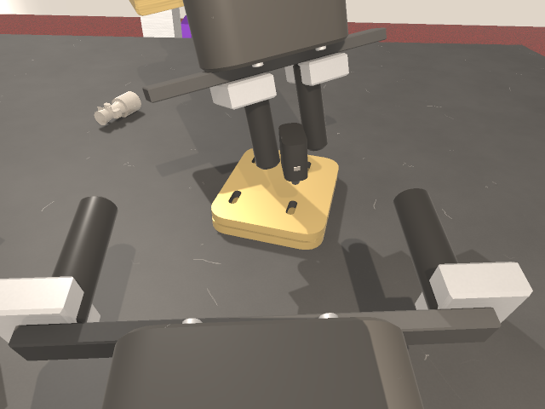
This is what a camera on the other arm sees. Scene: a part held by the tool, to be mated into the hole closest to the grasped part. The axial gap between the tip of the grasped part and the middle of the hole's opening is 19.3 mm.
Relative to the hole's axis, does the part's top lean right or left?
left

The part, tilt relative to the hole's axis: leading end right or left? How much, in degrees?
right, 6°

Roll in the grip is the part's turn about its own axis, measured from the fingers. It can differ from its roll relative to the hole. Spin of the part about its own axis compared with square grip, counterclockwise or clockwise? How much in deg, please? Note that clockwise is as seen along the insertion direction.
clockwise, 25°

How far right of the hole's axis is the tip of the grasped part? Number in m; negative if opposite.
0.0003

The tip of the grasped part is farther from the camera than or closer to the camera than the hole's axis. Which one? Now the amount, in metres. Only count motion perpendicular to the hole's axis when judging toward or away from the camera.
farther, 0.0017 m

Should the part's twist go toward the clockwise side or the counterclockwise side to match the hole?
clockwise

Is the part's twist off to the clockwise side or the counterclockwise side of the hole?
counterclockwise

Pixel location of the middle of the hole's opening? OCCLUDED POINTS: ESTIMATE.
(291, 207)

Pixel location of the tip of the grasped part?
(294, 178)

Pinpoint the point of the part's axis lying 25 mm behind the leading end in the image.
(292, 138)

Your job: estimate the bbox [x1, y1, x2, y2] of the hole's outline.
[285, 200, 297, 214]

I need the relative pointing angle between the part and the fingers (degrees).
12°

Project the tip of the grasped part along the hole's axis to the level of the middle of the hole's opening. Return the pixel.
(292, 205)
